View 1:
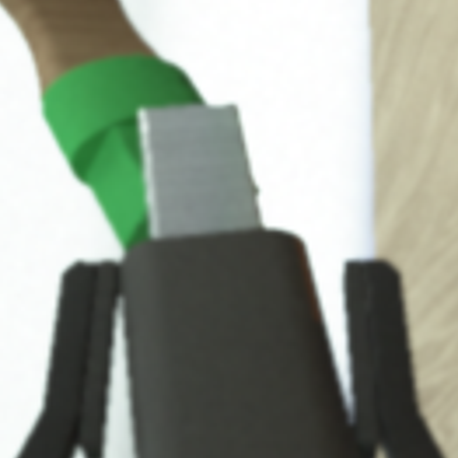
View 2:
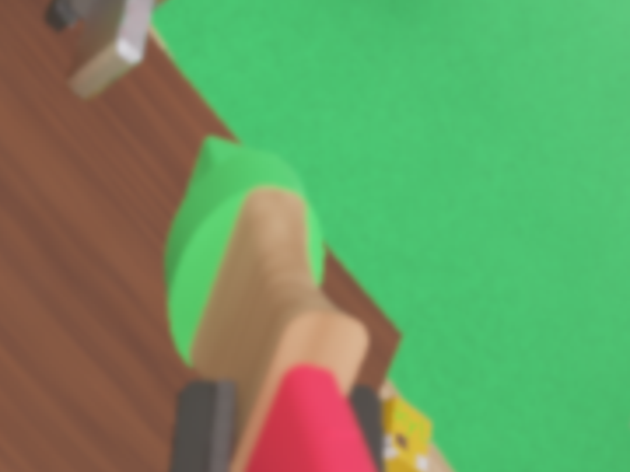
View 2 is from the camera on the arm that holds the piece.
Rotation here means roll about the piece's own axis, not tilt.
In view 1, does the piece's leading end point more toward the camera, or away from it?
toward

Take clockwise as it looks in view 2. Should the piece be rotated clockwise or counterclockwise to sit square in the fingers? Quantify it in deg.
counterclockwise, 18°

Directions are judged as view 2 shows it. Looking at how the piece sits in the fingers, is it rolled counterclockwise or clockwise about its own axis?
clockwise

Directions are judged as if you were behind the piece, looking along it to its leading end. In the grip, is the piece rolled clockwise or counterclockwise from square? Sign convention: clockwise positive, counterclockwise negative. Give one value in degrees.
18
